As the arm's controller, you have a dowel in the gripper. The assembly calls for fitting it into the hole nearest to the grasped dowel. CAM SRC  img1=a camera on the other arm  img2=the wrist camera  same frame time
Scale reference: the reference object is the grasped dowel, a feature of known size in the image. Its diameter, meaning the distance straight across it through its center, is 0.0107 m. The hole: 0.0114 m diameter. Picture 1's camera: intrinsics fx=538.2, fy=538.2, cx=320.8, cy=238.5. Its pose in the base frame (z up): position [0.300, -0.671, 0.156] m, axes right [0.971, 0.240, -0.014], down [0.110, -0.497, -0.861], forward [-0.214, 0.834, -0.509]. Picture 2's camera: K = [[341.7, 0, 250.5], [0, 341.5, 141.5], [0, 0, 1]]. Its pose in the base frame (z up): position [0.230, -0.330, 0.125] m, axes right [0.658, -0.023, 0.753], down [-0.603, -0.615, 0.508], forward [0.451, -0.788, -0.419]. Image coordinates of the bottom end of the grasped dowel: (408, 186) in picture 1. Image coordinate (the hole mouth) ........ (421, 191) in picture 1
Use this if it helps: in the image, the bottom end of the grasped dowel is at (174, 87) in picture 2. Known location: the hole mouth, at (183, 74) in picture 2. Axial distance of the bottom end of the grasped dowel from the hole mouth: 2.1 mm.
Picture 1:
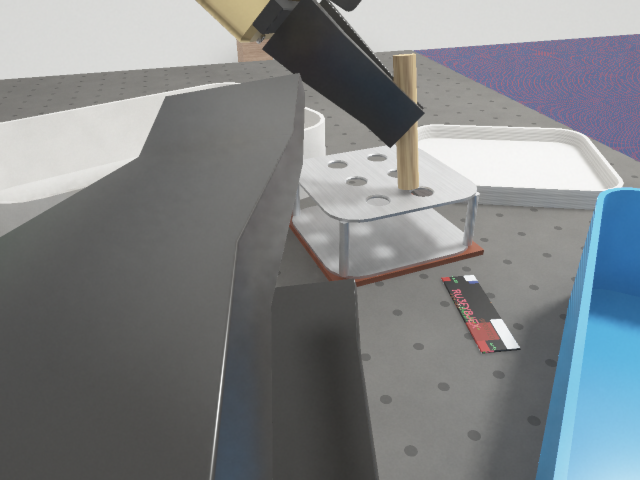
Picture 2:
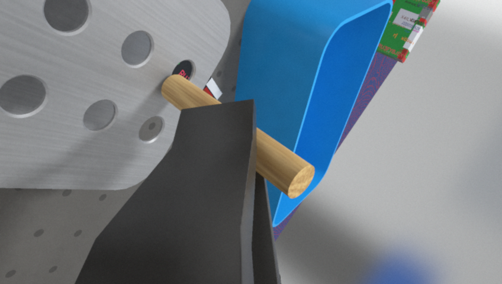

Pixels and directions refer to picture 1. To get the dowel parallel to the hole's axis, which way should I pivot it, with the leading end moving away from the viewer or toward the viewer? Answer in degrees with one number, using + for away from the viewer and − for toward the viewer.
8
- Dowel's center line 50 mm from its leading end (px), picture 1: (405, 85)
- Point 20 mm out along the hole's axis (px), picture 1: (425, 154)
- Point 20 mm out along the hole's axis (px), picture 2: (220, 98)
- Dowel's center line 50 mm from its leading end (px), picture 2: (265, 155)
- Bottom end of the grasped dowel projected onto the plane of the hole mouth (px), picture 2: (170, 85)
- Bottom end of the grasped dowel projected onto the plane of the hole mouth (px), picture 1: (408, 190)

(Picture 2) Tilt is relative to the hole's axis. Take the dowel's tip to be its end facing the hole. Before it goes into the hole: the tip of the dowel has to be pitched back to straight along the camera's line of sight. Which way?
Toward the lens

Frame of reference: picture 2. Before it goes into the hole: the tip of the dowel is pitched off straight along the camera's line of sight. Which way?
Away from the lens
